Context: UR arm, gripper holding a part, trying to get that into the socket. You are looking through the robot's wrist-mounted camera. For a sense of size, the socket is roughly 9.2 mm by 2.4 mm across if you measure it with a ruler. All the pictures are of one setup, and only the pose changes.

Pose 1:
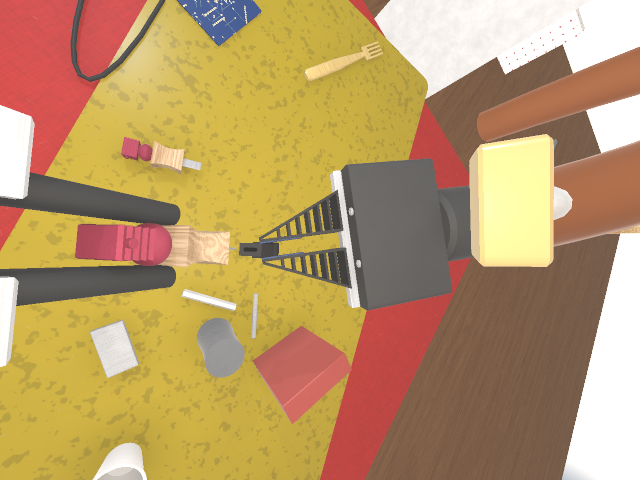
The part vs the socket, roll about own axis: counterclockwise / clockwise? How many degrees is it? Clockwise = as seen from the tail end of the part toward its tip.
0 deg
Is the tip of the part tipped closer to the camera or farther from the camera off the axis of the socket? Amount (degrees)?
0 deg
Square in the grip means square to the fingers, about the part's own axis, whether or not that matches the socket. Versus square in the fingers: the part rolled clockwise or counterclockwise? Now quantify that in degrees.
0 deg
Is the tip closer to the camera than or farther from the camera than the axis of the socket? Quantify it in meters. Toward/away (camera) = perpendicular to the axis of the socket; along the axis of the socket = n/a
0.0000 m
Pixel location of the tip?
(229, 248)
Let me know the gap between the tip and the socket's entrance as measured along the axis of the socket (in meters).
0.0217

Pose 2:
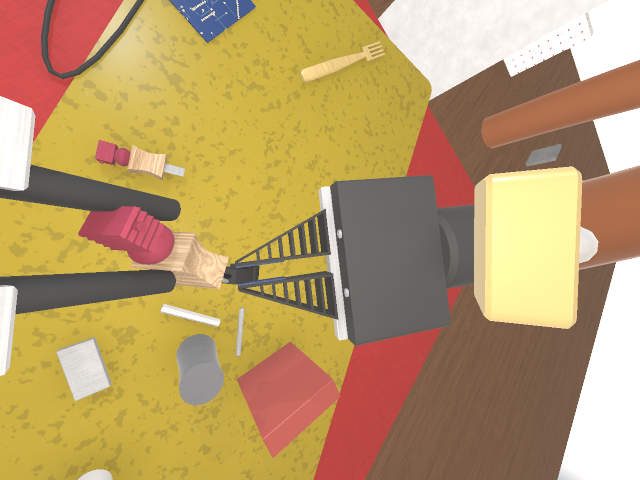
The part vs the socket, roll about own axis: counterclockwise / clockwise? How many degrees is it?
1 deg counterclockwise
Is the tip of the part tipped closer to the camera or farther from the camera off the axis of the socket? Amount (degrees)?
6 deg farther
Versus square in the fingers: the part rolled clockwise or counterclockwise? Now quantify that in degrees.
1 deg clockwise
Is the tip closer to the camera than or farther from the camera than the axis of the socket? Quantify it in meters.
0.0027 m closer
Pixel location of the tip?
(221, 281)
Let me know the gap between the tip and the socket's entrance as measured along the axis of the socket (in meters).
0.0058

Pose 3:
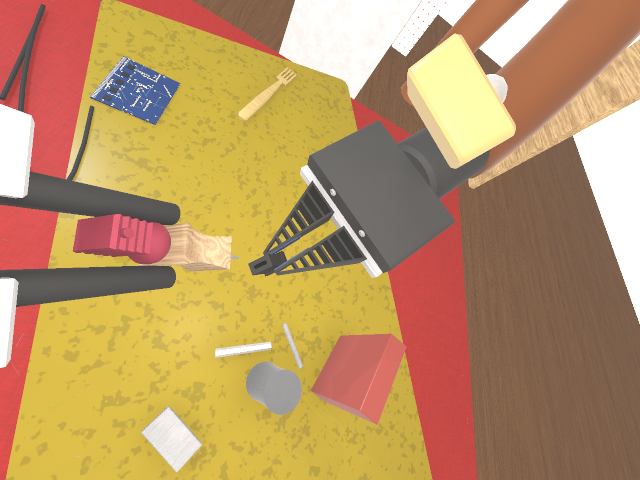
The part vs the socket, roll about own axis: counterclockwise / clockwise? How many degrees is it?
21 deg clockwise
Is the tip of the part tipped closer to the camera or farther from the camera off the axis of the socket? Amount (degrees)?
3 deg closer
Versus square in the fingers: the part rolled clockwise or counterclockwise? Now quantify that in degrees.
6 deg counterclockwise
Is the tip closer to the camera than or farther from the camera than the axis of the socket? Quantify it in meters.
0.0016 m farther
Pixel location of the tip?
(232, 257)
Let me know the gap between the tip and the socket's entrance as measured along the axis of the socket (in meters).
0.0265

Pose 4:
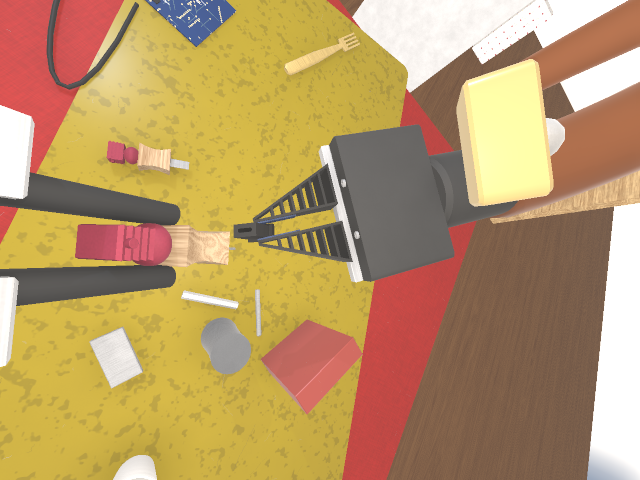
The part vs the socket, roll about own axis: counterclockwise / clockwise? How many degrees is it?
6 deg clockwise
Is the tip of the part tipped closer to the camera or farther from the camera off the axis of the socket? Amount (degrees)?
0 deg
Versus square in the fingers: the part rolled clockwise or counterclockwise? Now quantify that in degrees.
0 deg
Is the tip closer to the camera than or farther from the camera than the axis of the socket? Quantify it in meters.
0.0024 m closer
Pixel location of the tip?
(229, 248)
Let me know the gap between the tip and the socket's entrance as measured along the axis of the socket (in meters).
0.0167

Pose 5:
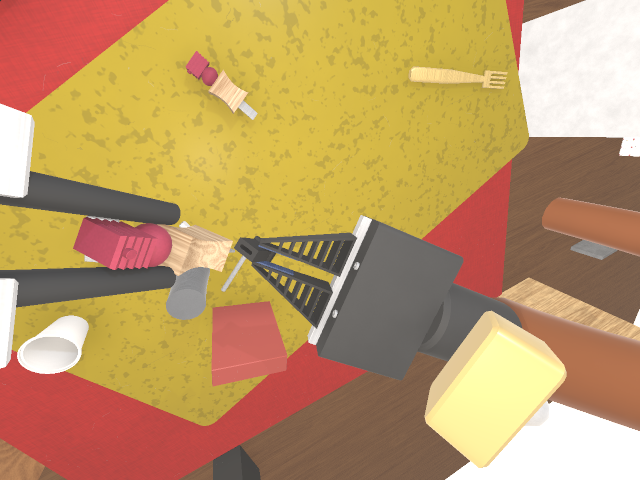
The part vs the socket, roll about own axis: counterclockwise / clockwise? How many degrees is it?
13 deg counterclockwise
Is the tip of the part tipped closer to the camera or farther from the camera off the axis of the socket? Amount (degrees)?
1 deg farther
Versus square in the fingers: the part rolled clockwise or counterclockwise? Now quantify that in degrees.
19 deg clockwise
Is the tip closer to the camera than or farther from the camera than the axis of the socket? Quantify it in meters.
0.0014 m closer
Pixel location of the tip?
(229, 248)
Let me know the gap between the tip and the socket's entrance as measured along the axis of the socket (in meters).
0.0185

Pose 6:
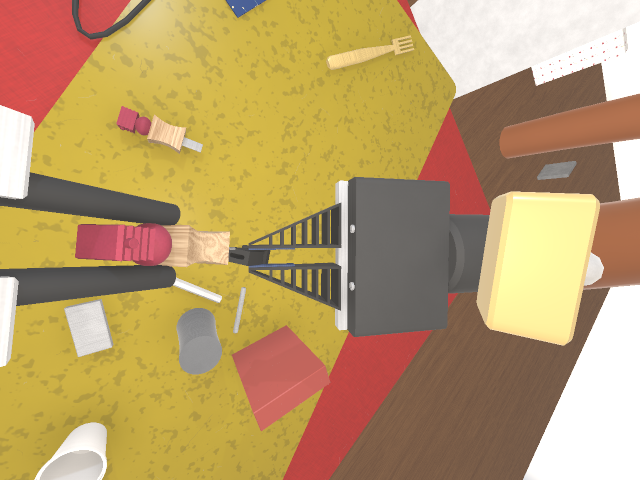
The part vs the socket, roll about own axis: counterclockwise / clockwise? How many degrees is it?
9 deg counterclockwise
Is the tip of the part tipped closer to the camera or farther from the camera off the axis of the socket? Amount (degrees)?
0 deg
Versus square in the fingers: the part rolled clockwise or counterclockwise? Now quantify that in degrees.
0 deg
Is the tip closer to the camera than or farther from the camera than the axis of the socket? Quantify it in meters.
0.0006 m closer
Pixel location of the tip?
(229, 248)
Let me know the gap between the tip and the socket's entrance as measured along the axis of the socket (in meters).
0.0083

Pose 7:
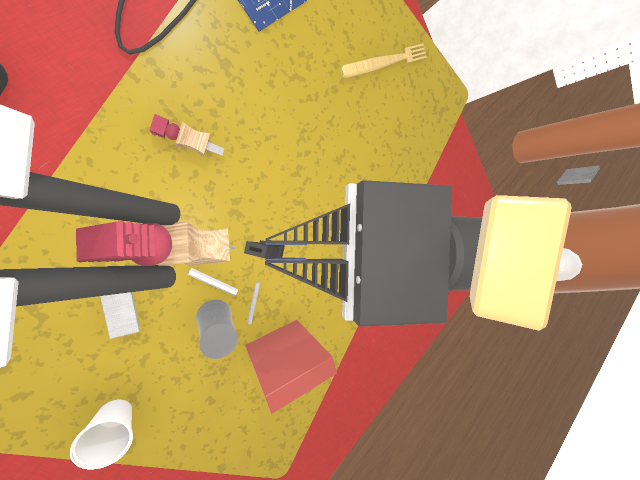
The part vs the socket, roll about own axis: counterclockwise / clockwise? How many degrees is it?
18 deg counterclockwise
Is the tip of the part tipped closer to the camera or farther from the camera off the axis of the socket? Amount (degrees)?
2 deg farther
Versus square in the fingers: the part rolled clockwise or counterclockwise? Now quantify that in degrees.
8 deg counterclockwise
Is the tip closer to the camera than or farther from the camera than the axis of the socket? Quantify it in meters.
0.0002 m closer
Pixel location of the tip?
(229, 248)
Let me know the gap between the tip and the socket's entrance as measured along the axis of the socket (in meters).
0.0265

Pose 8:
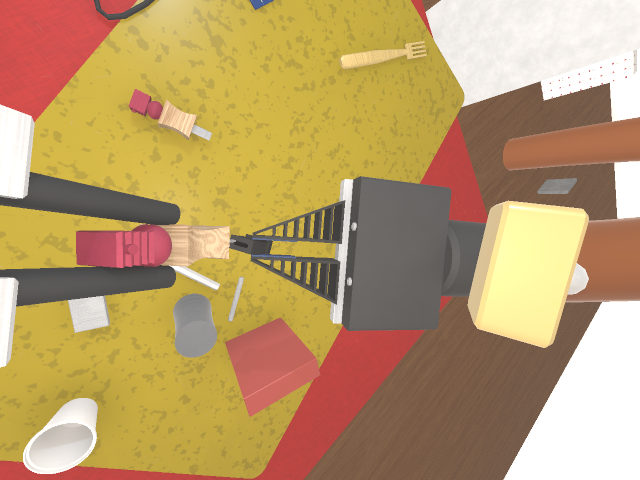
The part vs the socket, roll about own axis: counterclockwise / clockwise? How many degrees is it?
13 deg counterclockwise
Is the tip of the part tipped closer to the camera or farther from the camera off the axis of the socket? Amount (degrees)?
1 deg closer
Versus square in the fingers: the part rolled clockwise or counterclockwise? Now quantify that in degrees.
0 deg
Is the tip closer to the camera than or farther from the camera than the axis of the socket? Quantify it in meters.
0.0007 m closer
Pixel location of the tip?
(229, 240)
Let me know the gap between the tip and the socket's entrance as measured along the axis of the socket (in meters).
0.0126
